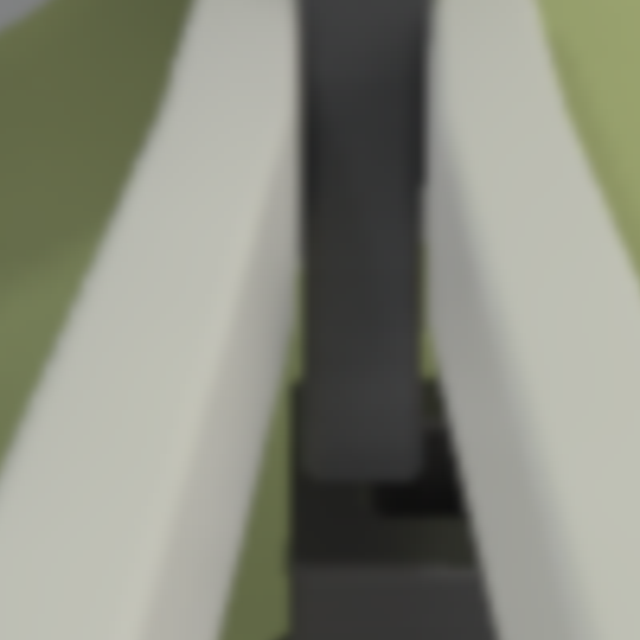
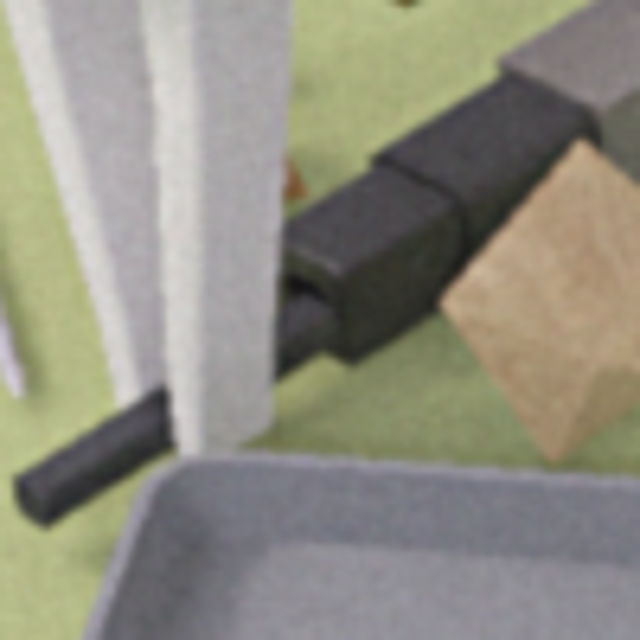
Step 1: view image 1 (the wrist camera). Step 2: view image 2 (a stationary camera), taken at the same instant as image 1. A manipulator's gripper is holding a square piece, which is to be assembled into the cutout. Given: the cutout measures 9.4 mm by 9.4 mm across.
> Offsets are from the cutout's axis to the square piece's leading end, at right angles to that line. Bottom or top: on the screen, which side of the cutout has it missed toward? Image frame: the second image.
bottom
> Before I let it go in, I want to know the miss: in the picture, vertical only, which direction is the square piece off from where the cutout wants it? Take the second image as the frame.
Down
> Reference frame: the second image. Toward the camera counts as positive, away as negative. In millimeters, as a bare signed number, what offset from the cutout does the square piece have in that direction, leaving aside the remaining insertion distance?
3.3
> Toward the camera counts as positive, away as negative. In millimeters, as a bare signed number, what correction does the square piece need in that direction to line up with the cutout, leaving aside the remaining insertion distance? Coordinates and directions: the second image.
-3.3
